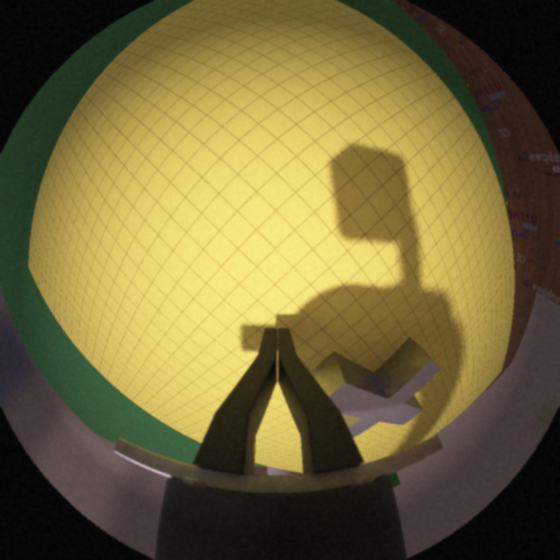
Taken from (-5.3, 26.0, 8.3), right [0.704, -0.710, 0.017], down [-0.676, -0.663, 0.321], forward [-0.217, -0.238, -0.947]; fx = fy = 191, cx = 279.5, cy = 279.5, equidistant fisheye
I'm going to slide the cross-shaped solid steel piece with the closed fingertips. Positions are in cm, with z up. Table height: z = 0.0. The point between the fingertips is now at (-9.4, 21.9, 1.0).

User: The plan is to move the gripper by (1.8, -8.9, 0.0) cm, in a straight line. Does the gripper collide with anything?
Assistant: Yes

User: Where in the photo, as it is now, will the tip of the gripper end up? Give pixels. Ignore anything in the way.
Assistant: (385, 389)
